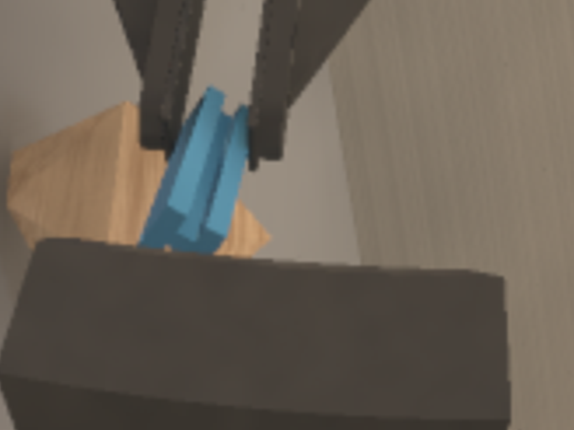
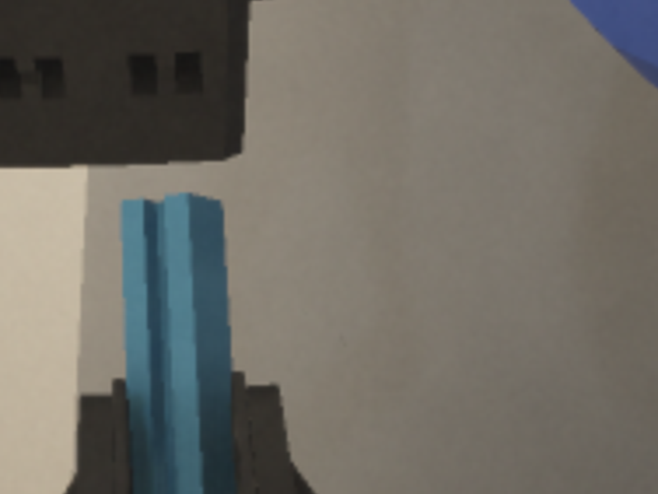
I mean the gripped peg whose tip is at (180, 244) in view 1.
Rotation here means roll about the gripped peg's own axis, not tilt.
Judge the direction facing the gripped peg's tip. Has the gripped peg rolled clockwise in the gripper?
yes
